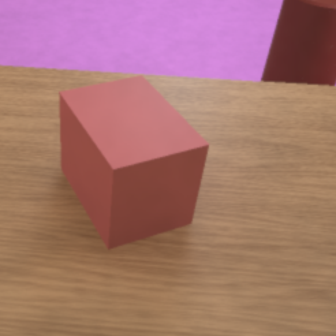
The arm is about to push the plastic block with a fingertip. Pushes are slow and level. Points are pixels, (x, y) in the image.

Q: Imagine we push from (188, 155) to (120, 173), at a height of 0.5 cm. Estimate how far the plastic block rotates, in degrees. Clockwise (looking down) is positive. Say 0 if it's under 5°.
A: -19
